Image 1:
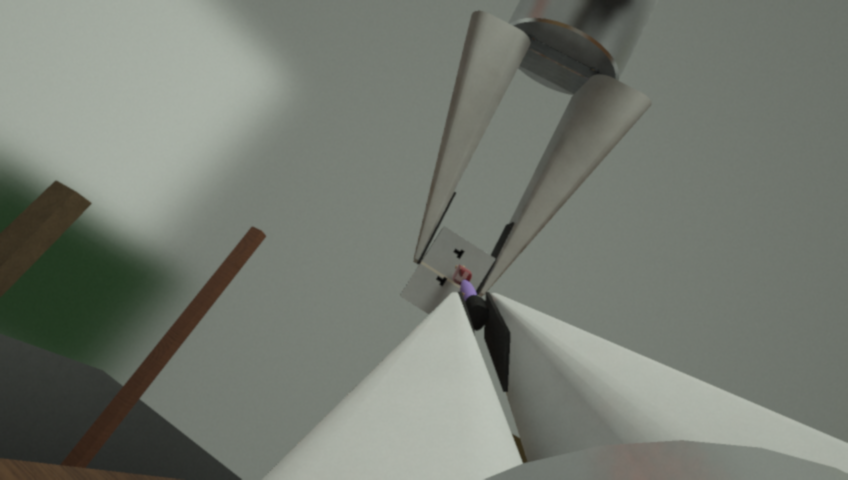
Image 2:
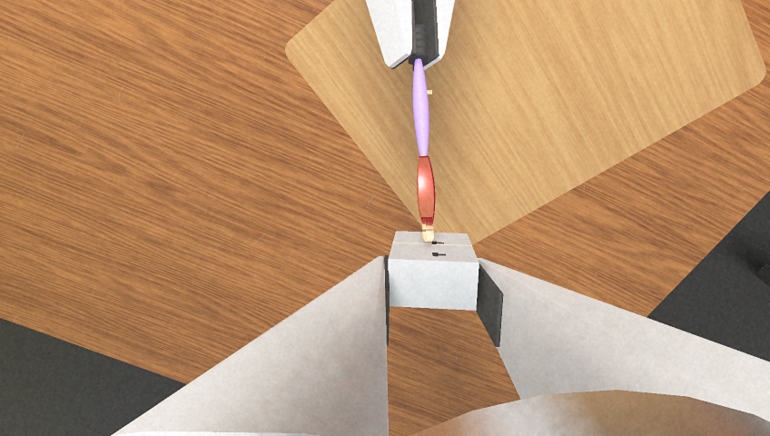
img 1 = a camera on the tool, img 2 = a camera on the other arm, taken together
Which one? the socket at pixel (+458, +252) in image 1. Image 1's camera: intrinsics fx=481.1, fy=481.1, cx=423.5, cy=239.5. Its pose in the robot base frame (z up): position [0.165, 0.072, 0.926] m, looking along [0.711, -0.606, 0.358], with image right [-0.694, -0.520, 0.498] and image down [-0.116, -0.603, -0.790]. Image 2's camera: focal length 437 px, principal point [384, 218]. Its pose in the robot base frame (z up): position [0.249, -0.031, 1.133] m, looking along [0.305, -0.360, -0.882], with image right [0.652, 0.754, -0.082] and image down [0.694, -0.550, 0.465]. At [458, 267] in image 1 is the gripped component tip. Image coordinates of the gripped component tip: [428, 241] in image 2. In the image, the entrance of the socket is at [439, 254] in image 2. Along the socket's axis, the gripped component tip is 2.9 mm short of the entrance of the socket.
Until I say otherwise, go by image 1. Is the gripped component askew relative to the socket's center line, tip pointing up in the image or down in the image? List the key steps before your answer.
Tip at [458, 267]
50 mm back along its center line: [469, 297]
If it were straight, that would be at [475, 265]
The difference has a component of 32.3 px down in the image
At about 2.82 px/mm, that's 32.3 / 2.82 = 11.5 mm
Its back end leans asin(11.5 / 50) = 13° that way, so its tip points up in the image
=> up

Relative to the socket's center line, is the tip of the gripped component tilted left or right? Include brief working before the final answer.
Tip at [458, 267]
50 mm back along its center line: [469, 297]
If it were straight, that would be at [475, 265]
The difference has a component of 5.6 px left
At about 2.79 px/mm, that's 5.6 / 2.79 = 2.0 mm
Its back end leans asin(2.0 / 50) = 2° that way, so its tip points right
=> right

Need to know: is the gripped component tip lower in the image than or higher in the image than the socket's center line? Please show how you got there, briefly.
Tip at [458, 267], socket at [458, 252]
Gap along the axis ≈ 2.9 mm
Pushed straight in, it lands at [458, 267]
Its miss has a component of 14.8 px down in the image
Scale that way ≈ 2.15 px/mm
Offset = 14.8 / 2.15 = 6.9 mm
=> lower

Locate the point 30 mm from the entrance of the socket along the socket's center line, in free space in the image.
[466, 249]

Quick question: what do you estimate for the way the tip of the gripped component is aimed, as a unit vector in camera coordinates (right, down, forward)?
[0.00, -0.16, 0.99]

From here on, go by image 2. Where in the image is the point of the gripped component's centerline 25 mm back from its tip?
[424, 168]

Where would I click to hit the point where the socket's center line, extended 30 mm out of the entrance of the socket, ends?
[443, 163]

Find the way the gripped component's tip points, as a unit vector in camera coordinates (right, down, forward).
[0.05, 1.00, -0.02]

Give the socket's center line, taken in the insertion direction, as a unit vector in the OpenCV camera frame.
[-0.02, 0.98, 0.20]

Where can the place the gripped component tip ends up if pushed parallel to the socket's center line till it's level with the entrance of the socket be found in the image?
[428, 249]

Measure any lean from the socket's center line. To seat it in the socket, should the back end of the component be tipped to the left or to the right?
right

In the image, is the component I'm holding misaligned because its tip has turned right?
Yes

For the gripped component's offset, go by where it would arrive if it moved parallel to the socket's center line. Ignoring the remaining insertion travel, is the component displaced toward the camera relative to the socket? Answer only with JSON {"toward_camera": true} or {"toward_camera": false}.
{"toward_camera": false}

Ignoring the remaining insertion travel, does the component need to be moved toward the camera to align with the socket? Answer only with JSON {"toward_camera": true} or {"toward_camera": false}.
{"toward_camera": true}
